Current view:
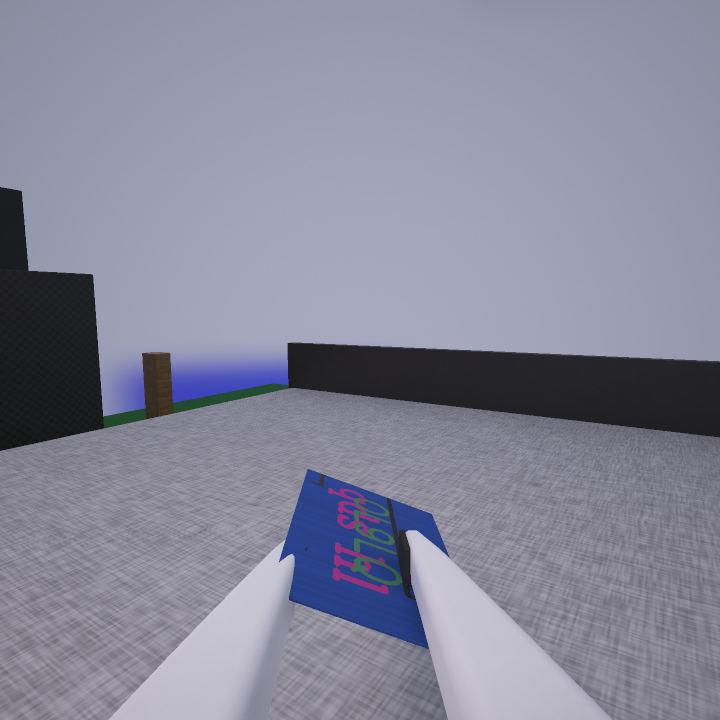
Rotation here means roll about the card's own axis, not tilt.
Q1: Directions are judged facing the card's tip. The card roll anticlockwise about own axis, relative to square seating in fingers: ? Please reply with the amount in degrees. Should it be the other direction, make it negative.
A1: 21.3

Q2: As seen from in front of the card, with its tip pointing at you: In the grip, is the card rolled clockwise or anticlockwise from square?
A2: anticlockwise
